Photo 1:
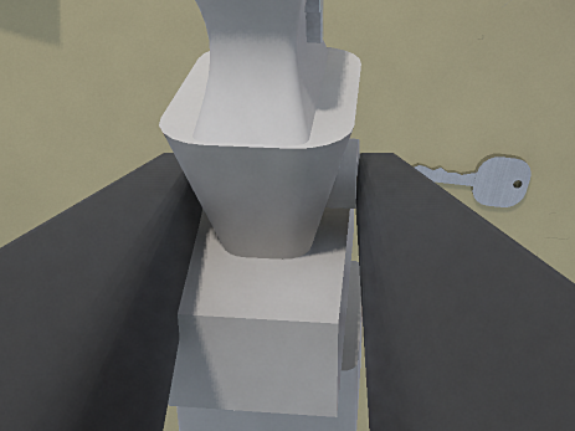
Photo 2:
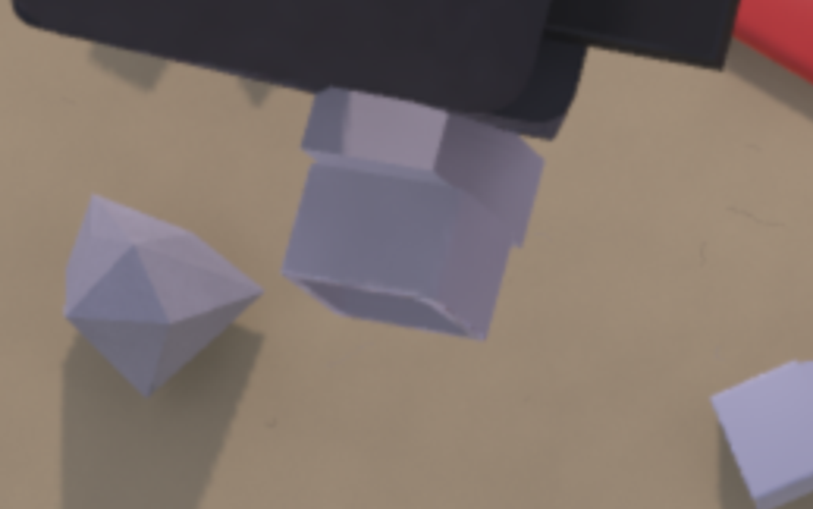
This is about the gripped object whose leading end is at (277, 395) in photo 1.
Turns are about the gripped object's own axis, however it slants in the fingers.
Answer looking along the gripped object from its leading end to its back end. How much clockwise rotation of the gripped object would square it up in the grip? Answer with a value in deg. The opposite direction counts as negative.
5.2
